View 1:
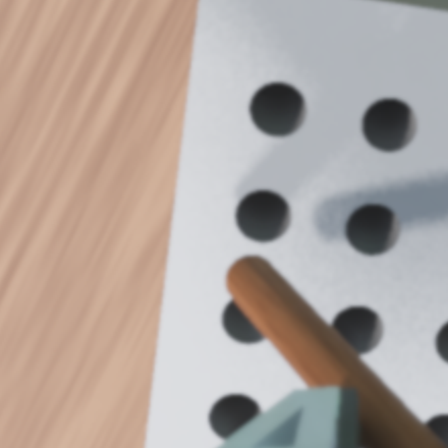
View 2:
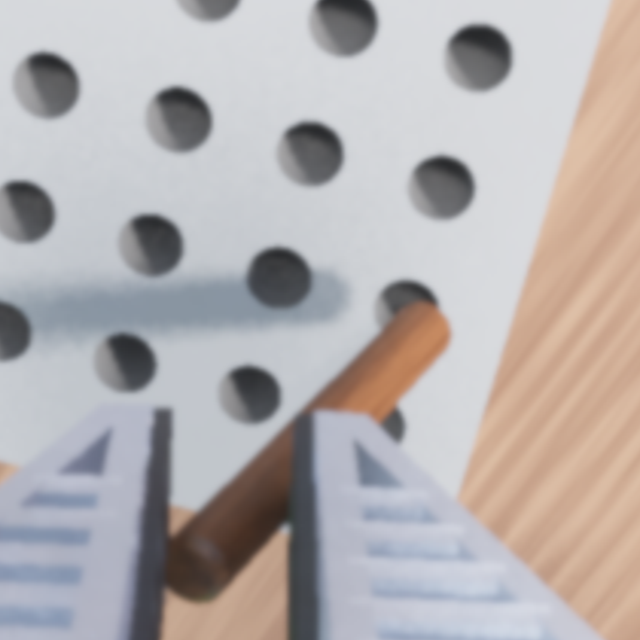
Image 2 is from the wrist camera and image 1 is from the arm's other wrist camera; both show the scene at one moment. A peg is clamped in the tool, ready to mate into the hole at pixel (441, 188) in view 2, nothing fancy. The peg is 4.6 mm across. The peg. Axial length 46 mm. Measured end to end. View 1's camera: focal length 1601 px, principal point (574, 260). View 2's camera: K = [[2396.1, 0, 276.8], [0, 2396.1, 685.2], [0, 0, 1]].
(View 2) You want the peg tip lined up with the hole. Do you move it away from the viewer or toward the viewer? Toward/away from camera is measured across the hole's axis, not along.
Toward

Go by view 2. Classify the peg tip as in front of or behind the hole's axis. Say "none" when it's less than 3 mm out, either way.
Behind

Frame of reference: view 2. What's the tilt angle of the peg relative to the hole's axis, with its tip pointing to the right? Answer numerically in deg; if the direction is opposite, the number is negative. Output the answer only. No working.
16

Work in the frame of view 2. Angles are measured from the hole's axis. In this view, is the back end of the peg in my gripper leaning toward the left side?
Yes

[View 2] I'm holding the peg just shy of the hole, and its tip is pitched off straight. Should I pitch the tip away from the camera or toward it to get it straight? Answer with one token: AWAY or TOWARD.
TOWARD

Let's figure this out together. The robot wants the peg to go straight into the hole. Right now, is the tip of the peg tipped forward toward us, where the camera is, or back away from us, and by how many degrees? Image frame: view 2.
Back away from us, 2 degrees.
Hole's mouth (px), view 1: (249, 318)
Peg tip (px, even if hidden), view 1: (248, 276)
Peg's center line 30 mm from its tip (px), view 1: (364, 406)
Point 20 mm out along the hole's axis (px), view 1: (250, 400)
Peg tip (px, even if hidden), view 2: (425, 328)
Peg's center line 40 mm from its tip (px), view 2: (226, 534)
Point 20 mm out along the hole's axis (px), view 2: (433, 281)
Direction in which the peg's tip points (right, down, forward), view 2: [0.36, -0.44, 0.82]
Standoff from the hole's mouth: 9.8 mm
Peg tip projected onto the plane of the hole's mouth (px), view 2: (429, 281)
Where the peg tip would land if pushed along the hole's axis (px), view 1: (247, 242)
